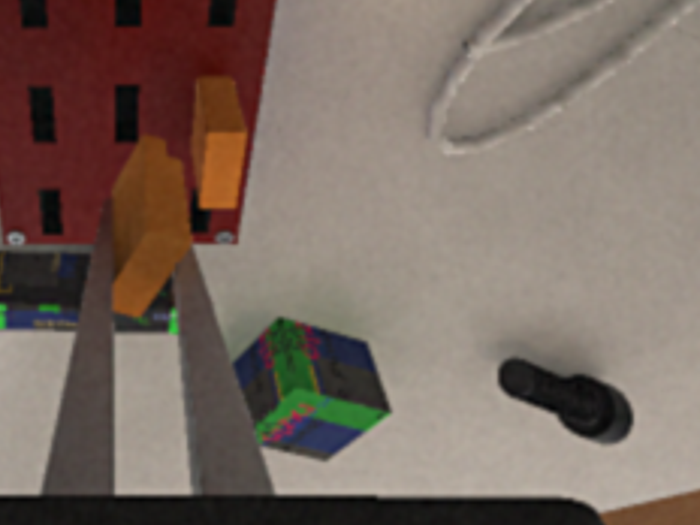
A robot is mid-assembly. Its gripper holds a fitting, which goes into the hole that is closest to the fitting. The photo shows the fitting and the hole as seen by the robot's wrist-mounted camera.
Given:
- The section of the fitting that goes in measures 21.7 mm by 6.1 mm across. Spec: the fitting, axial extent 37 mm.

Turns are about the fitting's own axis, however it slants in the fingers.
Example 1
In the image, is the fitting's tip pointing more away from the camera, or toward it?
away
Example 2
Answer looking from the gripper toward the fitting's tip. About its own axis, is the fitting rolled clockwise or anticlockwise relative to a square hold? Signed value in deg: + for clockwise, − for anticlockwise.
22
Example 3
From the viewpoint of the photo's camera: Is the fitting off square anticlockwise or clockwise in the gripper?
clockwise
